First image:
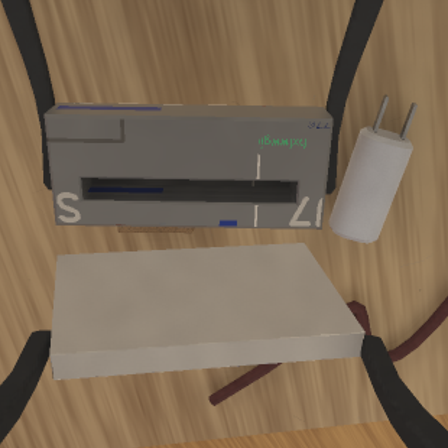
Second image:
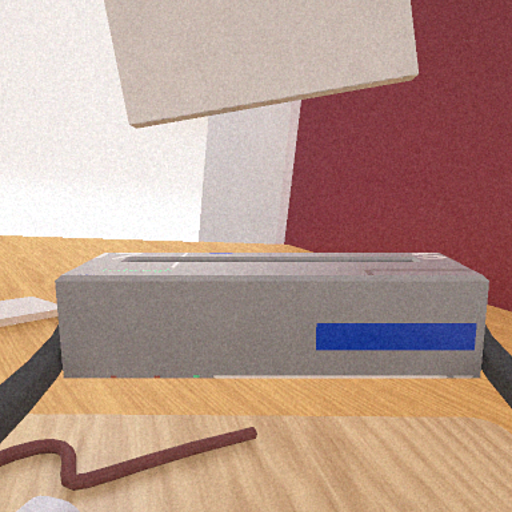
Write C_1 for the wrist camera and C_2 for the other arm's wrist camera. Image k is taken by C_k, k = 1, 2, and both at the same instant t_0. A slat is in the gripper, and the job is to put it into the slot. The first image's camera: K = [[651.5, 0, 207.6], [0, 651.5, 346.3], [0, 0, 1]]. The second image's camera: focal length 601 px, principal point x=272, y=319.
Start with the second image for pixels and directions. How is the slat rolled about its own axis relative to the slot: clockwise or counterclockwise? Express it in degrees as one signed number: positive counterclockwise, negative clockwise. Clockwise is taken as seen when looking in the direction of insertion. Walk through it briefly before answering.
Across its leading end, its midline runs from x=132, y=127 to x=415, y=77
Matched to the slot, that would run from x=132, y=127 to x=415, y=77
So it's rolled about 0°
Answer: 0
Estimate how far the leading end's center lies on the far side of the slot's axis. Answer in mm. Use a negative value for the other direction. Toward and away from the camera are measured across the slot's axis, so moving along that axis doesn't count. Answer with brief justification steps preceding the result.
The second image: leading end at x=272, y=102, slot at x=271, y=259
The first image: leading end at x=184, y=259, slot at x=189, y=191
Let g be the gap along the axis, d the offset away from the second image's camera, and s the offset to the right in the second image
s ≈ 0.4 mm
In the second image it looks 36.0 mm out along the axis: 0.99 g + 0.15 d = 36.0
In the first image it looks 17.8 mm out along the axis: 0.28 g + 0.95 d + 0.1 s = 17.8
Solving: g = 35.1 mm, d = 8.3 mm
Answer: 8.3
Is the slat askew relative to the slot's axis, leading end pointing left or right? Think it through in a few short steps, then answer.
Leading end at x=272, y=102
20 mm back along its center line: x=258, y=10
If it were straight, that would be at x=272, y=7
The difference has a component of 14.8 px left
At about 4.49 px/mm, that's 14.8 / 4.49 = 3.3 mm
Its tail end leans asin(3.3 / 20) = 9° that way, so its leading end points right
Answer: right
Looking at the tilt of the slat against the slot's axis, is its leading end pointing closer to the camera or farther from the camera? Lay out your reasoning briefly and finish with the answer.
If it were straight, the slat would be seen about 96° from end-on
It's seen about 99° from end-on
Its tail end leans 99 - 96 = 3° farther from the camera, so its leading end points closer to the camera
Answer: closer
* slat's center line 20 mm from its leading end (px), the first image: x=194, y=295
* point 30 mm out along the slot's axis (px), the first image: x=186, y=223
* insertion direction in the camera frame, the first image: [0.01, -0.49, 0.87]
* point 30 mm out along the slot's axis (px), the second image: x=271, y=123
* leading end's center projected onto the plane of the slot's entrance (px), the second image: x=272, y=254
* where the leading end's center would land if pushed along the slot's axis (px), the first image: x=188, y=217
